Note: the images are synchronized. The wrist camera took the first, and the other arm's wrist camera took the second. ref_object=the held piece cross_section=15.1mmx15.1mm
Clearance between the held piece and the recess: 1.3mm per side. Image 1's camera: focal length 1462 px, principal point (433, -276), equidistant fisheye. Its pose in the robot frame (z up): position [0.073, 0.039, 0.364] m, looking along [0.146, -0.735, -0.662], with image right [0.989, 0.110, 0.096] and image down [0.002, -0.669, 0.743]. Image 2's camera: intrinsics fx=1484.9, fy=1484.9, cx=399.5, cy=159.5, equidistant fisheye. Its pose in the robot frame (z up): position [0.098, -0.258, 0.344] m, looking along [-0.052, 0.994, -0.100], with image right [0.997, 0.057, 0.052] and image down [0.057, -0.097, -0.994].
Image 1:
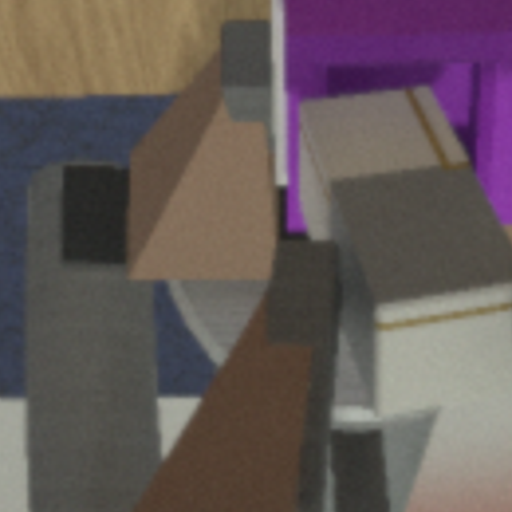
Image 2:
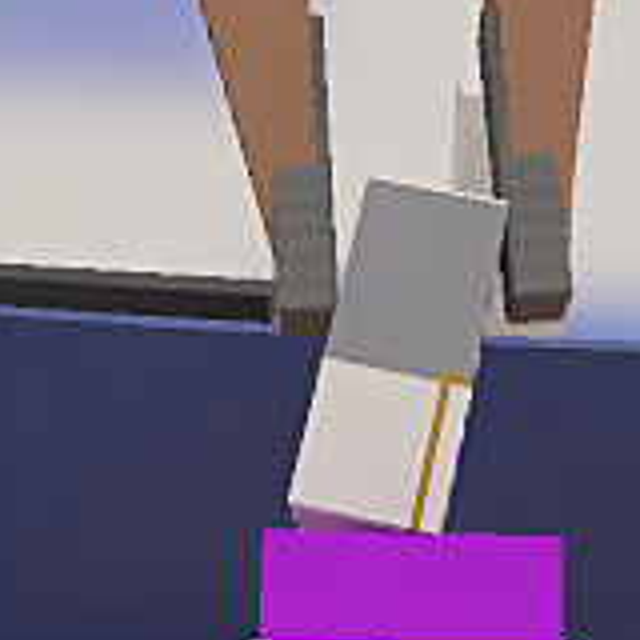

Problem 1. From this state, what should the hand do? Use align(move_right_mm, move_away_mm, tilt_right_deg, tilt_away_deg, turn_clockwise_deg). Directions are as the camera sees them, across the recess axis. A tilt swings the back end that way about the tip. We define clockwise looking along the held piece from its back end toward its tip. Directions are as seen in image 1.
align(4.9, 0.6, -11, -2, 0)
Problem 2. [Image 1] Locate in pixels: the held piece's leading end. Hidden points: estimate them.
(362, 146)
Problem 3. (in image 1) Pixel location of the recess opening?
(404, 135)
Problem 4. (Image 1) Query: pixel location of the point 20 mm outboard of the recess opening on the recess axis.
(418, 240)
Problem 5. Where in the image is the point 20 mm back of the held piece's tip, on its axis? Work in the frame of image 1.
(408, 252)
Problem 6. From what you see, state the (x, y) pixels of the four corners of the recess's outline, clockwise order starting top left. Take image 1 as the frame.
(327, 73), (483, 70), (476, 193), (328, 197)
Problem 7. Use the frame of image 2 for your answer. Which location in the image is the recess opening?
(412, 556)
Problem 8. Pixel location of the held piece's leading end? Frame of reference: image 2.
(364, 534)
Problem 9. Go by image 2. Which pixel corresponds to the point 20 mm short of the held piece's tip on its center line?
(406, 352)
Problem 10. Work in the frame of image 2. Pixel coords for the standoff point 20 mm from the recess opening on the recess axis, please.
(416, 368)
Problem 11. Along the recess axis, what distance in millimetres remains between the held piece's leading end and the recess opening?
2.1 mm
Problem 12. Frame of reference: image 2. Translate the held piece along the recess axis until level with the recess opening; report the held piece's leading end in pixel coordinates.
(363, 555)
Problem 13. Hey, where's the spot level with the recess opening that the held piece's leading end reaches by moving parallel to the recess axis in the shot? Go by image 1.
(361, 135)
